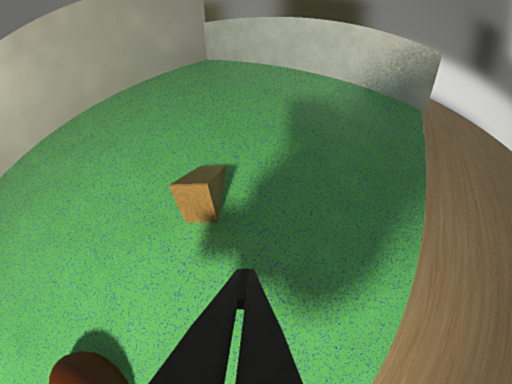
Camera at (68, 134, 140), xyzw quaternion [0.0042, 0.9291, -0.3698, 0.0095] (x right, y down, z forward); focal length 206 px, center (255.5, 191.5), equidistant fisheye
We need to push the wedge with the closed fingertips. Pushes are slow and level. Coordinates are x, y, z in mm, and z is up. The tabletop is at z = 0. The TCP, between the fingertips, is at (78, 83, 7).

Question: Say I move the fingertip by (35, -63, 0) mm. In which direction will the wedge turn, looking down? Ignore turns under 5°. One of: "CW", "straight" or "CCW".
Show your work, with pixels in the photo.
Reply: The push goes from (245, 272) to (207, 202).
In the photo, it goes mostly up.
The center of mass is at (202, 188). Projected to the push's height, it's at (204, 194).
The push's line passes through the center of mass.
Pushing up, through the center of mass, slides it with almost no turn.
Answer: straight

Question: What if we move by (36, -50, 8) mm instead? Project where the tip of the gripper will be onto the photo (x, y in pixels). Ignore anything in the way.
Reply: (201, 208)

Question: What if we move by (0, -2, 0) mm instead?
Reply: (245, 270)

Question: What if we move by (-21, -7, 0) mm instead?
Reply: (276, 262)
